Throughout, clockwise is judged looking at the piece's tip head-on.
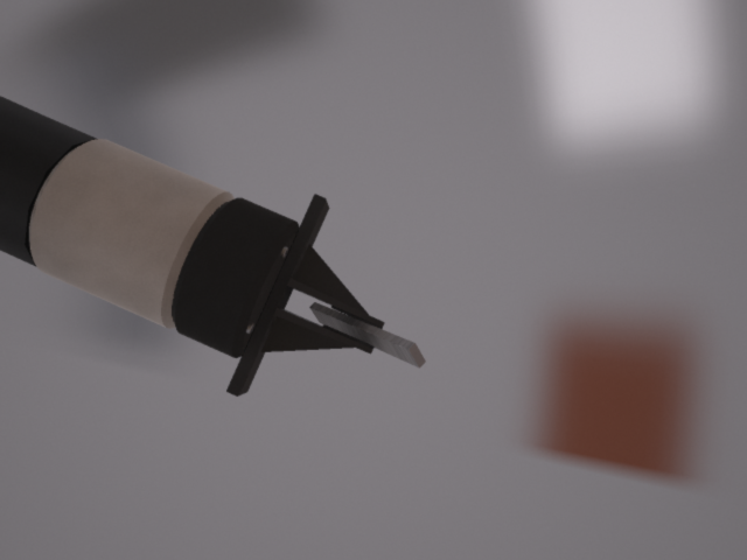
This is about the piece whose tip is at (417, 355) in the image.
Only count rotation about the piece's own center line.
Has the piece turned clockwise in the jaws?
Yes
